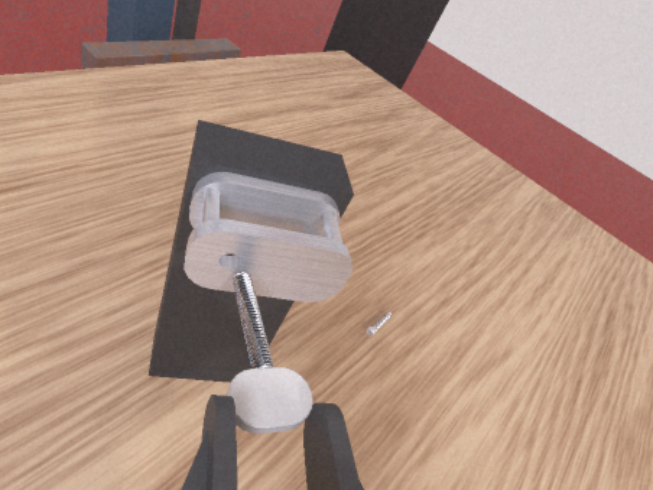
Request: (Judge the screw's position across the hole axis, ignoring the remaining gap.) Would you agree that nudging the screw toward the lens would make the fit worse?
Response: No

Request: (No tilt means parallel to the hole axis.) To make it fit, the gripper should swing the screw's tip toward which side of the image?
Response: Right

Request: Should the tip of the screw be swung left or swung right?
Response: It should be swung right.

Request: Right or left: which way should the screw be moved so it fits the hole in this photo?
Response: left
